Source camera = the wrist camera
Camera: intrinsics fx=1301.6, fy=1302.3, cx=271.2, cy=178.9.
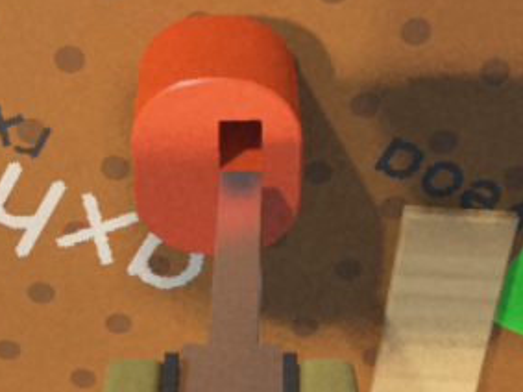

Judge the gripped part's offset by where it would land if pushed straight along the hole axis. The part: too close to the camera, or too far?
Too far

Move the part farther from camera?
No

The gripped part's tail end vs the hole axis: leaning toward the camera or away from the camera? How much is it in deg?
toward, 1.1°

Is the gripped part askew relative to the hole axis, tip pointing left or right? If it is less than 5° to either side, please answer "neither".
neither

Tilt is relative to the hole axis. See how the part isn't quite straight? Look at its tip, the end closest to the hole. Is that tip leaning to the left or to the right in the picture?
Right

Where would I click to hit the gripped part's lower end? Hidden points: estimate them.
(241, 193)

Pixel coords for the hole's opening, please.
(240, 145)

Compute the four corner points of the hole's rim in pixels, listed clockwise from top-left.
(217, 120), (262, 119), (262, 169), (218, 170)

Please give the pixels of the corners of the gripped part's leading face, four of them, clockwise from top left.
(223, 171), (259, 171), (259, 214), (224, 214)

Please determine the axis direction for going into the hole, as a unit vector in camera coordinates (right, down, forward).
[-0.03, -0.56, 0.83]

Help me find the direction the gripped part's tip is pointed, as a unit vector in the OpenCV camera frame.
[0.01, -0.55, 0.84]

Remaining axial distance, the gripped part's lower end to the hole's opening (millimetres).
3.0 mm

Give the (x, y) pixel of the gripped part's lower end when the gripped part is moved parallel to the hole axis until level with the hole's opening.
(241, 182)
